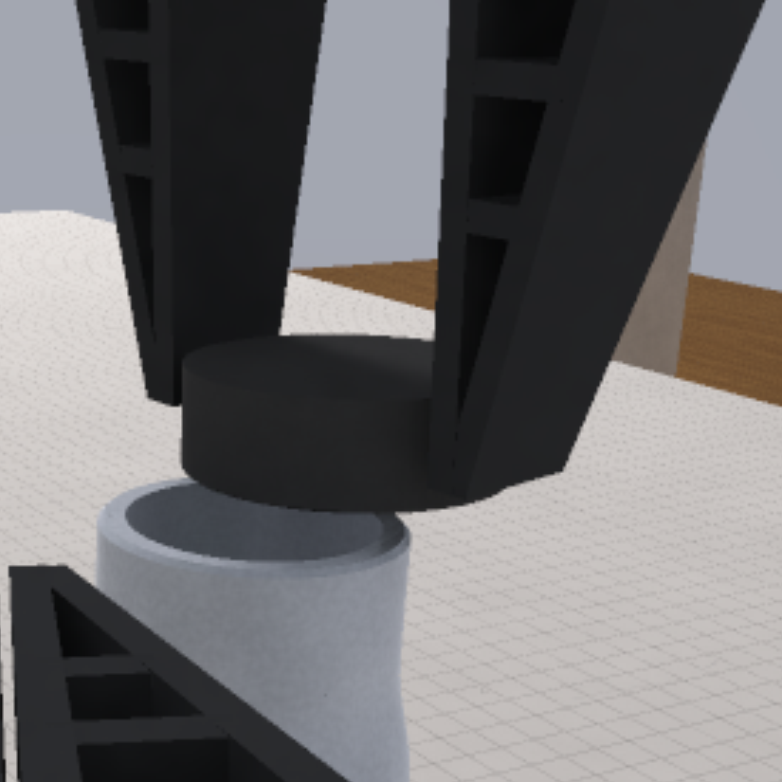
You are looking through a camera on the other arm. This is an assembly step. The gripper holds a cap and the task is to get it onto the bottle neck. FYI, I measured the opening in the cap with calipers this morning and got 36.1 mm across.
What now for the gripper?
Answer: Shift the cap 10.1 mm left and 11.2 mm towards the camera. Then guide it straight on.

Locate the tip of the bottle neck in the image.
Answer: (252, 518)

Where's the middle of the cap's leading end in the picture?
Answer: (344, 467)

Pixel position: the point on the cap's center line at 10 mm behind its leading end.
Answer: (348, 385)

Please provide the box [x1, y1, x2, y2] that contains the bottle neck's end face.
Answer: [103, 475, 404, 569]

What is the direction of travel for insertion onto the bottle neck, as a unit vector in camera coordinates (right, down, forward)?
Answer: [-0.02, 0.96, 0.29]

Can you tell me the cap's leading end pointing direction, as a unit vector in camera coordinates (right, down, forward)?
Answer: [0.01, 0.96, 0.27]

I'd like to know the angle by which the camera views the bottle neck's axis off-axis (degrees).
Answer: 72°

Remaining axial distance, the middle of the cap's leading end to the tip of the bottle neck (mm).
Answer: 3.4 mm

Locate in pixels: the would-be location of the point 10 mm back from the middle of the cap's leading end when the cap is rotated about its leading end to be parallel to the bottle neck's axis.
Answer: (350, 385)

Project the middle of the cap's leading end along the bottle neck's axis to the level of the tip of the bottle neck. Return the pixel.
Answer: (342, 495)
